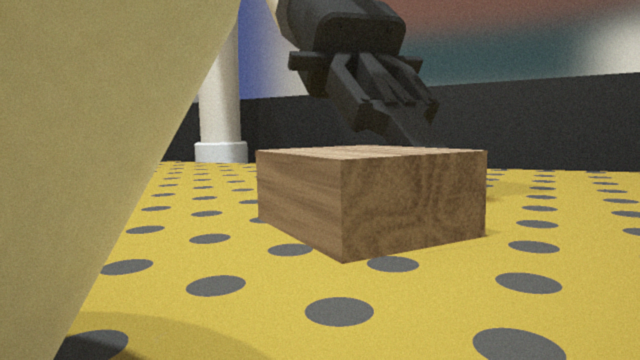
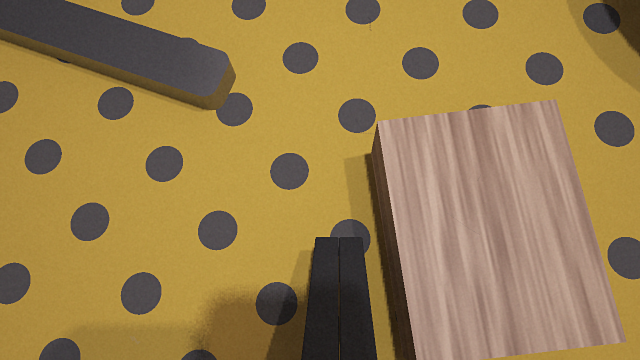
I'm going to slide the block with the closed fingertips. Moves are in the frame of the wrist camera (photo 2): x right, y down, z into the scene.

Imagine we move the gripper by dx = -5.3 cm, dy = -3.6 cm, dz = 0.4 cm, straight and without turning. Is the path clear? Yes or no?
Yes

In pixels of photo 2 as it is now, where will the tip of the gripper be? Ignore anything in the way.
(185, 145)

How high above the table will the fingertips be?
2.2 cm

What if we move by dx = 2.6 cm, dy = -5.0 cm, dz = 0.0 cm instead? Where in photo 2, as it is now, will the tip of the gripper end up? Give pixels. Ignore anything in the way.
(414, 105)
